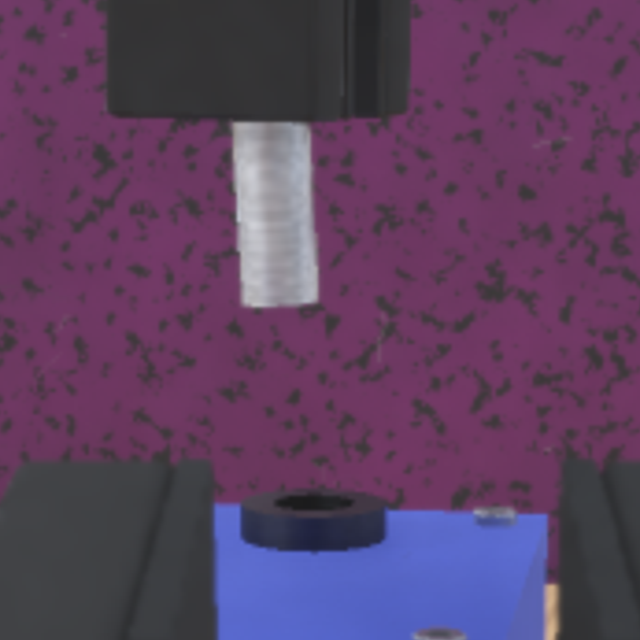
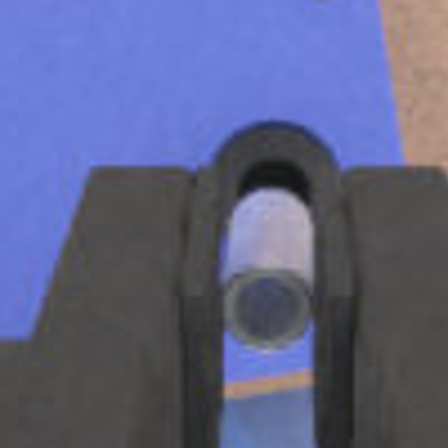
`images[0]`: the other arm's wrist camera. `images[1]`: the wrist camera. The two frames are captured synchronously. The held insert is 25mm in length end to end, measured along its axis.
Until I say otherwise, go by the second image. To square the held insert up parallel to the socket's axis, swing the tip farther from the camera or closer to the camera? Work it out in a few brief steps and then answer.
Tip at x=270, y=228
20 mm back along its center line: x=268, y=291
If it were straight, that would be at x=271, y=301
The difference has a component of 10.6 px closer to the camera
At about 10.27 px/mm, that's 10.6 / 10.27 = 1.0 mm
Its tail end leans asin(1.0 / 20) = 3° that way, so its tip points farther from the camera
=> closer

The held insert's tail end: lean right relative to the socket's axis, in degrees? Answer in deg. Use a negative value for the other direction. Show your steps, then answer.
Tip at x=270, y=228
20 mm back along its center line: x=268, y=291
If it were straight, that would be at x=271, y=301
The difference has a component of 3.0 px left
At about 11.08 px/mm, that's 3.0 / 11.08 = 0.3 mm
Its tail end leans asin(0.3 / 20) = 1° that way, so its tip points right
=> -1

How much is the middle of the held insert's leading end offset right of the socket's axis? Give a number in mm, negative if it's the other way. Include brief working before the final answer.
Tip at x=270, y=228, socket at x=274, y=194
Gap along the axis ≈ 21.9 mm
Pushed straight in, it lands at x=270, y=165
Its miss has a component of 3.5 px left
Scale that way ≈ 8.57 px/mm
Offset = 3.5 / 8.57 = 0.4 mm
=> -0.4

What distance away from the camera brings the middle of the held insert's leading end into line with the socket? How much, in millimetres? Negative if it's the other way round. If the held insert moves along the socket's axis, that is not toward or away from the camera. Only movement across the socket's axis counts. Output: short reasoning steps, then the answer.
The second image: tip at x=270, y=228, socket at x=274, y=194
The first image: tip at x=280, y=301, socket at x=313, y=502
Let g be the gap along the axis, d the offset away from the second image's camera, and s the offset to the right in the second image
s ≈ -0.4 mm
In the second image it looks 3.5 mm out along the axis: 0.31 g + 0.95 d = 3.5
In the first image it looks 21.6 mm out along the axis: 0.98 g - 0.07 d + 0.19 s = 21.6
Solving: g = 21.9 mm, d = -3.5 mm
=> 3.5
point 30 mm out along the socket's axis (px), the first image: x=313, y=226
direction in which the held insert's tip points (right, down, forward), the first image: [0.05, 0.98, 0.21]
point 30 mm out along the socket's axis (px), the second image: x=275, y=289
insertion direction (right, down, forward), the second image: [0.00, -0.33, 0.94]
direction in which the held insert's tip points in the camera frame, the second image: [0.01, -0.28, 0.96]
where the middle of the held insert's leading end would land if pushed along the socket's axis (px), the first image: x=281, y=501

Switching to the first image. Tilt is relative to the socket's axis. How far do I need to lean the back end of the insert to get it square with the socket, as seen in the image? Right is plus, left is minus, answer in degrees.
3°

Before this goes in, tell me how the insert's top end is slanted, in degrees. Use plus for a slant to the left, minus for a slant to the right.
+3°
